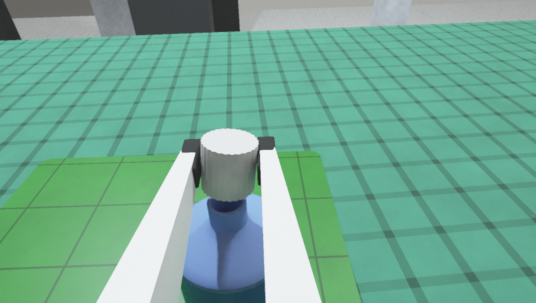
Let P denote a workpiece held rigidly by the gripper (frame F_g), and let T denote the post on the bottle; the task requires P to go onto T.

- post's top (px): (226, 200)
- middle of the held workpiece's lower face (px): (228, 185)
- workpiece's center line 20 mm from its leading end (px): (229, 148)
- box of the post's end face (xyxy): [206, 187, 246, 215]
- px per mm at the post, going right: 2.1
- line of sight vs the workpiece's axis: 55 degrees
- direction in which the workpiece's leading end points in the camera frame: [-0.09, 0.88, 0.47]
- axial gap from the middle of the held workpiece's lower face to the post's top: 10 mm
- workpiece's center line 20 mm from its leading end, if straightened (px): (224, 151)
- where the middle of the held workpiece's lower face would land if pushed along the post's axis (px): (229, 200)
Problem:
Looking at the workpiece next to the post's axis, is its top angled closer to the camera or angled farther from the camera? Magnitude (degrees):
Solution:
farther, 7 degrees
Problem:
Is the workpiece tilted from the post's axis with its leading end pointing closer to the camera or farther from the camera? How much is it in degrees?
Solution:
closer, 7 degrees
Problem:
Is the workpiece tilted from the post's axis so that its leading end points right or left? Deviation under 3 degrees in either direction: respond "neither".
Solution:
left
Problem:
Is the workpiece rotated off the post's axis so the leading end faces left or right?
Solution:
left
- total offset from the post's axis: 2 mm
